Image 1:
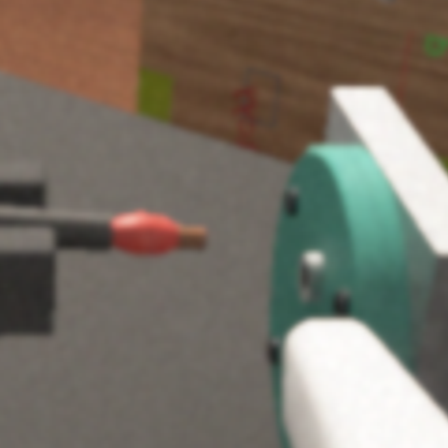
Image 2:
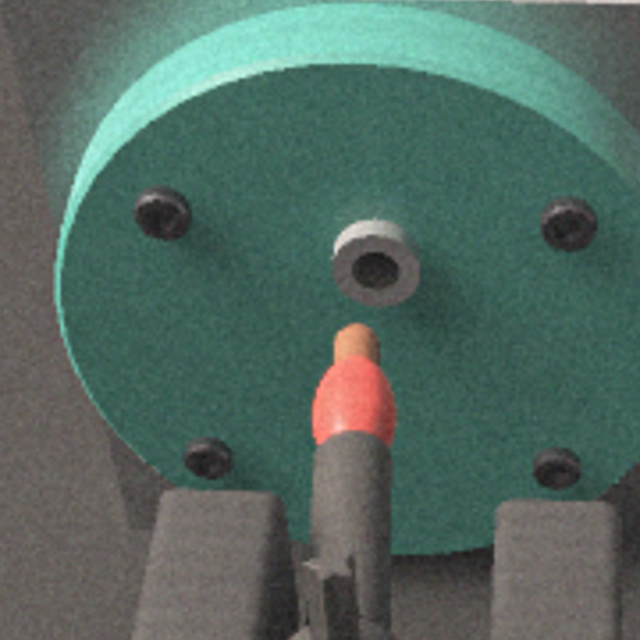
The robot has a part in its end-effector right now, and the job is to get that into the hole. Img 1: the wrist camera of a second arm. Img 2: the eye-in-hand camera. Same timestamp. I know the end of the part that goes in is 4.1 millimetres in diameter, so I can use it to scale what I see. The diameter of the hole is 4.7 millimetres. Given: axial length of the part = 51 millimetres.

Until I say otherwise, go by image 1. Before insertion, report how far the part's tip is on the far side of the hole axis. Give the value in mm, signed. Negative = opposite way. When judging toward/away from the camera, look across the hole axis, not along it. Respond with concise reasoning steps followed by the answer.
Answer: Image 1: tip at (204, 239), hole at (304, 277)
Image 2: tip at (357, 339), hole at (376, 271)
Let g be the gap along the axis, d the offset away from image 1's camera, and s the offset downward in image 1
s ≈ -6.8 mm
In image 1 it looks 17.4 mm out along the axis: 0.97 g + 0.24 d = 17.4
In image 2 it looks -1.0 mm across the axis (right is positive): -0.81 d + 0.59 s = -1.0
Solving: g = 18.9 mm, d = -3.7 mm
Answer: -3.7
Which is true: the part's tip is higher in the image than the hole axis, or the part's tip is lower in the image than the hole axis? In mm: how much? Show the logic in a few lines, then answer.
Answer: Tip at (204, 239), hole at (304, 277)
Gap along the axis ≈ 19.0 mm
Pushed straight in, it lands at (310, 239)
Its miss has a component of 38.0 px up in the image
Scale that way ≈ 5.58 px/mm
Offset = 38.0 / 5.58 = 6.8 mm
Answer: Higher, 6.8 mm
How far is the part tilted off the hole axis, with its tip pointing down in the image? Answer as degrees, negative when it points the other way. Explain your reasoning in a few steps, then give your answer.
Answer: Tip at (204, 239)
30 mm back along its center line: (37, 228)
If it were straight, that would be at (35, 240)
The difference has a component of 11.2 px up in the image
At about 5.79 px/mm, that's 11.2 / 5.79 = 1.9 mm
Its back end leans asin(1.9 / 30) = 4° that way, so its tip points down in the image
Answer: 4
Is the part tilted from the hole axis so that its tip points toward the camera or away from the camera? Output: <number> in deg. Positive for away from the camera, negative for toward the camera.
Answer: 6
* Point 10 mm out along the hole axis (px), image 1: (250, 277)
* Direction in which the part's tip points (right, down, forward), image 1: [0.97, 0.05, 0.22]
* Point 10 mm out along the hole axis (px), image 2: (368, 339)
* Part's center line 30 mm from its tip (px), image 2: (349, 564)
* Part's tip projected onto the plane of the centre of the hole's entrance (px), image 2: (373, 206)
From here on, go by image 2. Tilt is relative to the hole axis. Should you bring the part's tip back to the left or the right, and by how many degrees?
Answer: The right, 3°
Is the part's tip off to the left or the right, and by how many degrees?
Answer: The left, 3°
